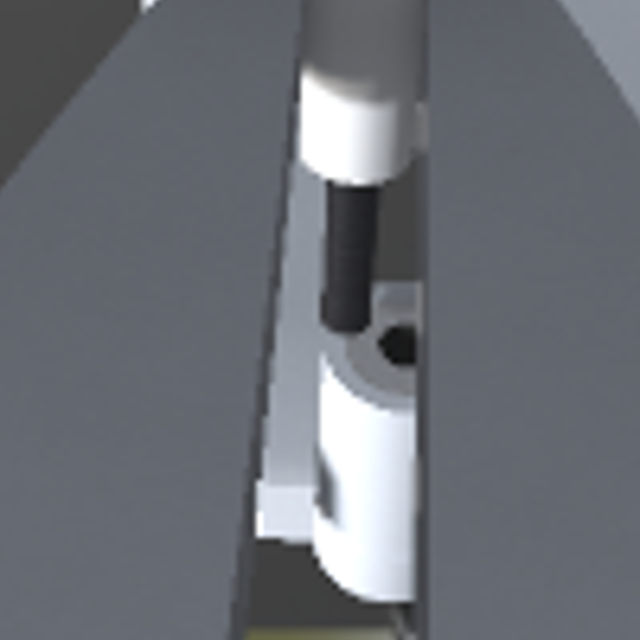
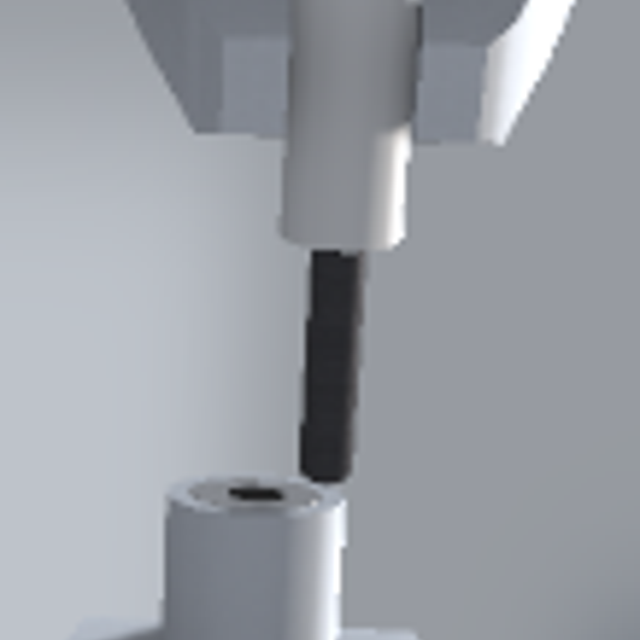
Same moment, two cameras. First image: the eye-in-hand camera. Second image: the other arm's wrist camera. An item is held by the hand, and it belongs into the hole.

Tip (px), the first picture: (345, 323)
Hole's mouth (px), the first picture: (407, 346)
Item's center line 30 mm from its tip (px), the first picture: (365, 16)
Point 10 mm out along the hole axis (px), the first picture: (415, 263)
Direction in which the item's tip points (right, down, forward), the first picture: [-0.03, 0.75, 0.66]
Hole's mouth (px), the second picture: (255, 494)
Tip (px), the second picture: (324, 478)
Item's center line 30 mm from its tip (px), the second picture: (351, 59)
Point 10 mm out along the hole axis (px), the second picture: (262, 360)
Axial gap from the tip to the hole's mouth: 1.6 mm
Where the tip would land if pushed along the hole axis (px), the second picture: (323, 498)
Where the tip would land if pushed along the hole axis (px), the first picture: (344, 336)
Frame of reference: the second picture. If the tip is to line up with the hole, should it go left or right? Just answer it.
Left
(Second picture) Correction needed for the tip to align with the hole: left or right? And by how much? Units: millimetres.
Left, 5.0 mm
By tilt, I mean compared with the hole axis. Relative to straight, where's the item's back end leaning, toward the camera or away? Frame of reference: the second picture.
It's leaning toward the camera.
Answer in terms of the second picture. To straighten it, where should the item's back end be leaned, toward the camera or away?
It should be leaned away from the camera.
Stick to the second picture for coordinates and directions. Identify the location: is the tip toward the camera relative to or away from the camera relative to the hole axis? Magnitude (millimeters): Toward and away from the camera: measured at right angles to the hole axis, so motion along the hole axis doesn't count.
Toward, 0.5 mm
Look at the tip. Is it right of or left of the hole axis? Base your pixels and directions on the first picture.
Left
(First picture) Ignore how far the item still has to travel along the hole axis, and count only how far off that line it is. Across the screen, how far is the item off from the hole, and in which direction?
5.0 mm to the left
